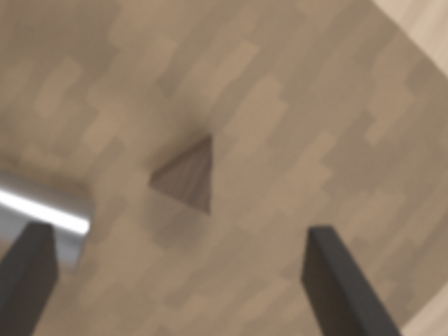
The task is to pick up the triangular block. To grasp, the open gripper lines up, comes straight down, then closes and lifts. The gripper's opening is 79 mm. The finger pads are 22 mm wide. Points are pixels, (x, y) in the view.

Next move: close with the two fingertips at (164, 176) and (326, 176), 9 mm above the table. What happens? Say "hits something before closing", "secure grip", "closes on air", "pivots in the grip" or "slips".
hits something before closing
